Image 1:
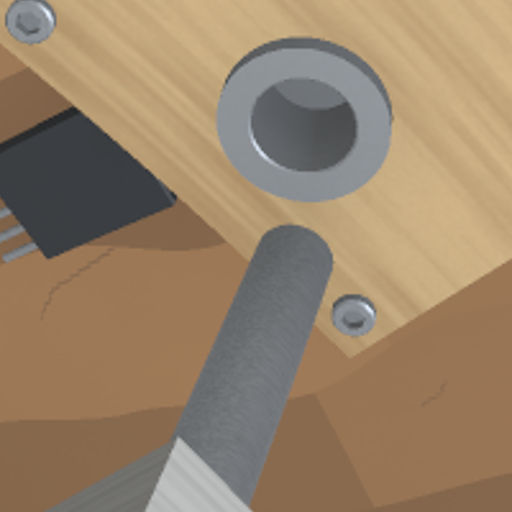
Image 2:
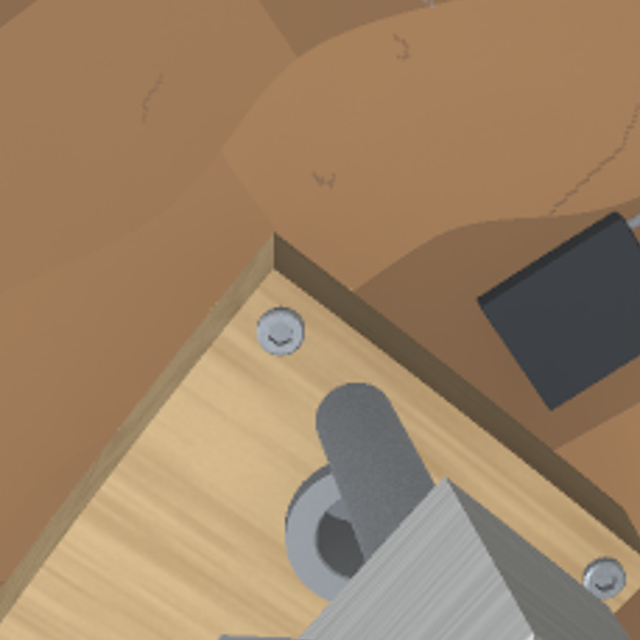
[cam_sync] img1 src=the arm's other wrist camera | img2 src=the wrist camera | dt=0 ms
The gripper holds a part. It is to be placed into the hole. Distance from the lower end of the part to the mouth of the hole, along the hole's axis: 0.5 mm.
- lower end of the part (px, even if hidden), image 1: [297, 252]
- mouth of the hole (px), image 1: [303, 127]
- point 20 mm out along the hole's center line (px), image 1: [285, 213]
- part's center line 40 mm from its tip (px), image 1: [212, 463]
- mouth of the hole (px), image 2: [364, 538]
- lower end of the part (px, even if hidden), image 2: [352, 415]
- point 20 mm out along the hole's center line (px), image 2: [375, 616]
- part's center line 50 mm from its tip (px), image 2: [443, 614]
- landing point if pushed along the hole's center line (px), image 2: [352, 414]
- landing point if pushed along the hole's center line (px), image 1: [297, 250]
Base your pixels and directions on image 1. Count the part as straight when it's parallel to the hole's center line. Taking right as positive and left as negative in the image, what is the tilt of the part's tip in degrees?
6.1°
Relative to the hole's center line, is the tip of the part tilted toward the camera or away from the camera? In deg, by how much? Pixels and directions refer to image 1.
toward, 0.5 deg
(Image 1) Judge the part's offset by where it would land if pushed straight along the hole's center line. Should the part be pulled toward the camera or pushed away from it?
pulled
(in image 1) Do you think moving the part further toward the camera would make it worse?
No
